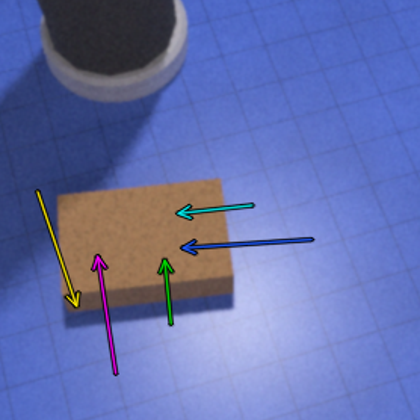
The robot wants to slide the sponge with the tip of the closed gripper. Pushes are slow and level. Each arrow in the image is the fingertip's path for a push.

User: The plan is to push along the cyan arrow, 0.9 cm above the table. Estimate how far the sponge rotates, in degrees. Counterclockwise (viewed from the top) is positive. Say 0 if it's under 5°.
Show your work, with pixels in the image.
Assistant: The push goes from (252, 205) to (178, 213).
In the image, it goes mostly left.
The center of mass is at (145, 244).
The push's line passes above the center of mass.
Pushing left, above the center of mass, turns it counterclockwise.
Answer: 15
